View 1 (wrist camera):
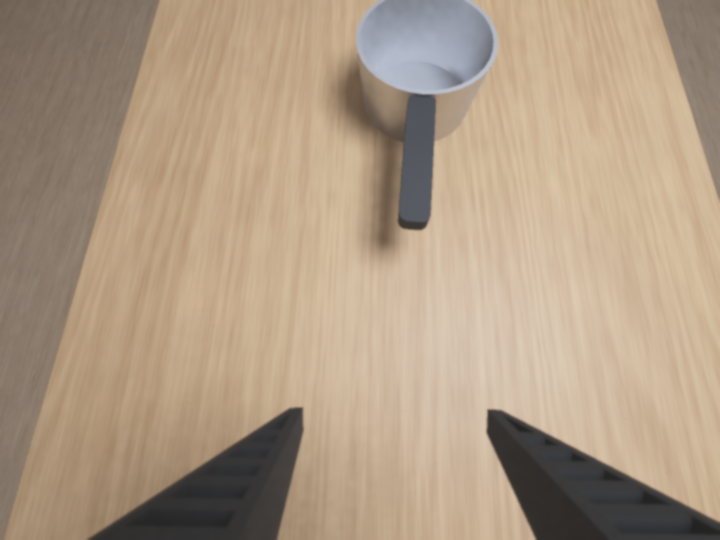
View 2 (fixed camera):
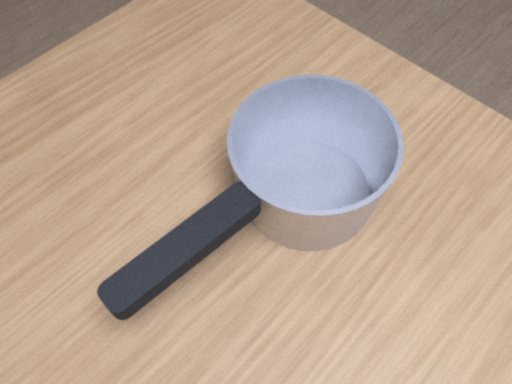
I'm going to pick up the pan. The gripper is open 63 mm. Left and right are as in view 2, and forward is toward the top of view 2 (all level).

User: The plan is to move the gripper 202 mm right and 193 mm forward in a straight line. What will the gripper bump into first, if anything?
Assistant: Nothing
